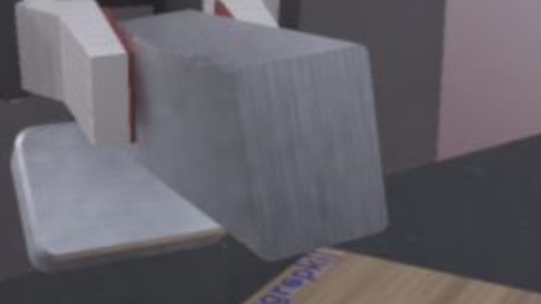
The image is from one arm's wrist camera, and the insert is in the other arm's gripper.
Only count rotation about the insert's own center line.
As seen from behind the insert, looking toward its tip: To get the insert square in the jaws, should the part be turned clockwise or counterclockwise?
counterclockwise

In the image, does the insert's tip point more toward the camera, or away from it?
toward

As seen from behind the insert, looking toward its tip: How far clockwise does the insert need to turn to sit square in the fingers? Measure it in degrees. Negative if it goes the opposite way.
-5
